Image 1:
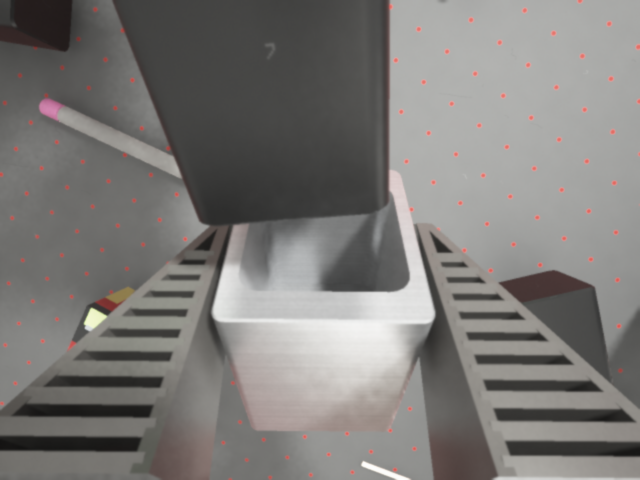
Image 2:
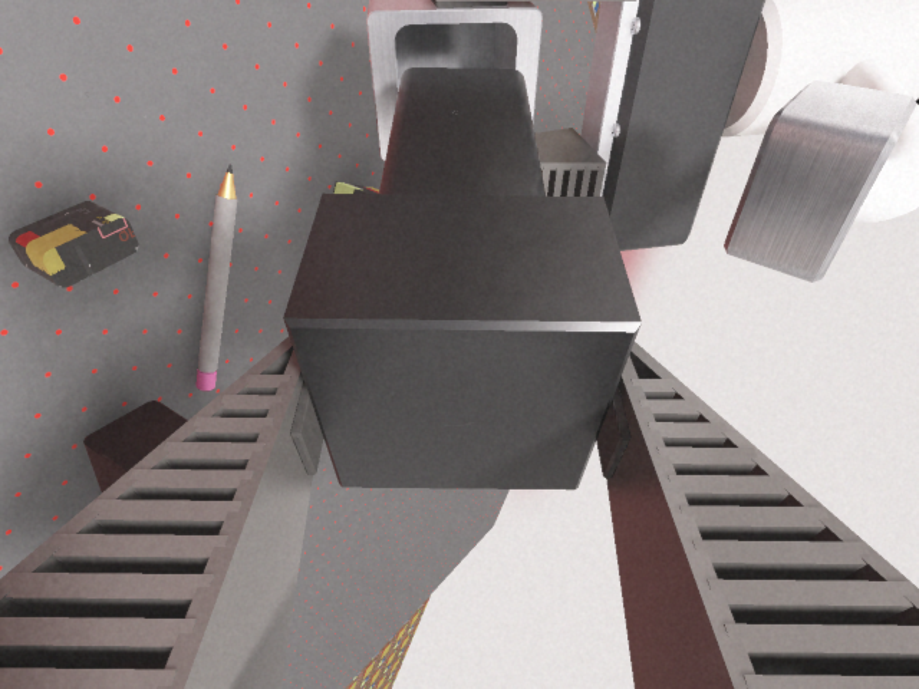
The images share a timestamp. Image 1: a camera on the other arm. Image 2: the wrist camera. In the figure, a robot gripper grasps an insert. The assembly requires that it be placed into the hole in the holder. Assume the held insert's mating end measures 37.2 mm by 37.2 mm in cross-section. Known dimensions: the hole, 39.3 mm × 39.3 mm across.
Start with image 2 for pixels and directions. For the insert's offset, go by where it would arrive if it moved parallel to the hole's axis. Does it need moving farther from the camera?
No.
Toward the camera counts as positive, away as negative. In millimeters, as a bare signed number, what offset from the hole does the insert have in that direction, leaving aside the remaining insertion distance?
-6.0
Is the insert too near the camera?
No
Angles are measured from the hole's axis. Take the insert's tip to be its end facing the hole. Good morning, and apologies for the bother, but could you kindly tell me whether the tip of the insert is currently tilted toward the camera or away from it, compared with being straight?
Toward
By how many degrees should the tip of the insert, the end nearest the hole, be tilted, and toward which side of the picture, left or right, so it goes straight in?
8° to the left
